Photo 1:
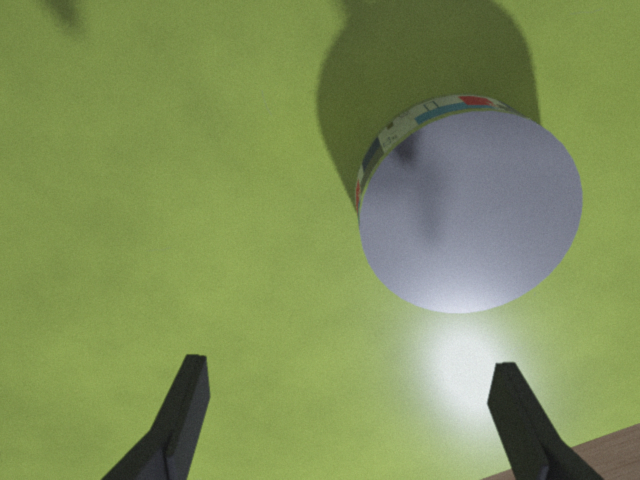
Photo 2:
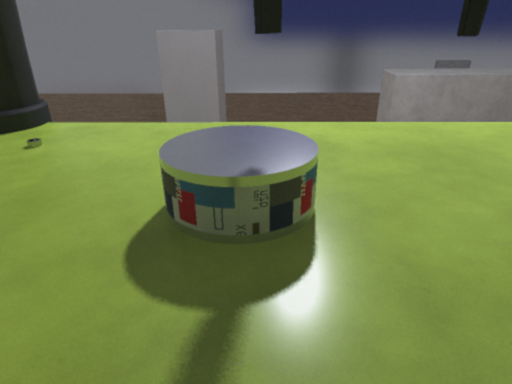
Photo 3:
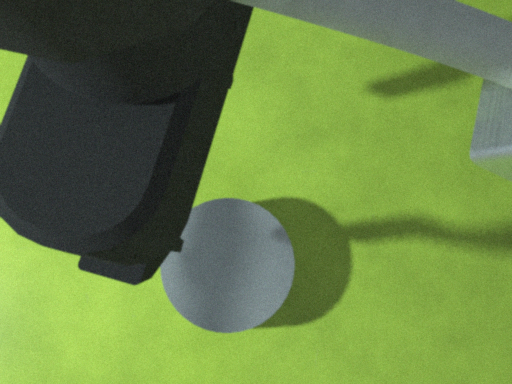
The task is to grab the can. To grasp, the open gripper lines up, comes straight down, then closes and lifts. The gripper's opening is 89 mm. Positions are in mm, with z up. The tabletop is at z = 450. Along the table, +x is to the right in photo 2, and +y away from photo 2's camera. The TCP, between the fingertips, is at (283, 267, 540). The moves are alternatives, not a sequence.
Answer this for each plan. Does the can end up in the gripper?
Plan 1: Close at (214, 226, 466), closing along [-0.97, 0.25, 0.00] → No.
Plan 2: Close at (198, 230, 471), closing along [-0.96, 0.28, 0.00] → No.
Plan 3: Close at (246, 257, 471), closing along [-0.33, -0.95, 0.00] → Yes.
